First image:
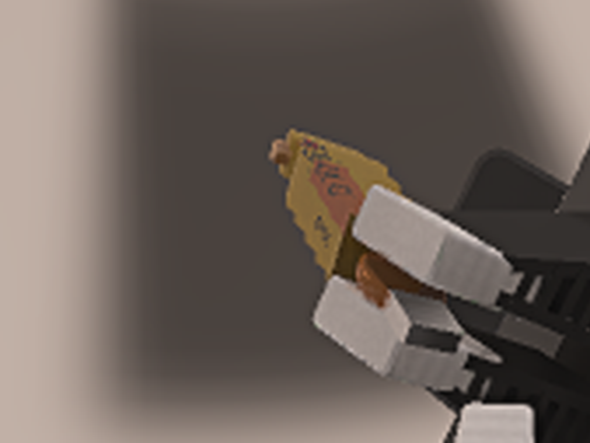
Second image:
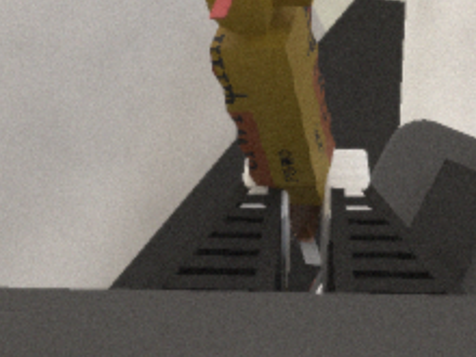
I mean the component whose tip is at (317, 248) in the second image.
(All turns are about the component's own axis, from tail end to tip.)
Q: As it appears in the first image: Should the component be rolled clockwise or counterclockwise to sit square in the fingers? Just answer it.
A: clockwise
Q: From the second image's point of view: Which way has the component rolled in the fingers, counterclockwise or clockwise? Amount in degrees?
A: 10° clockwise
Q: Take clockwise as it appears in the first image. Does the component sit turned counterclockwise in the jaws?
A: yes
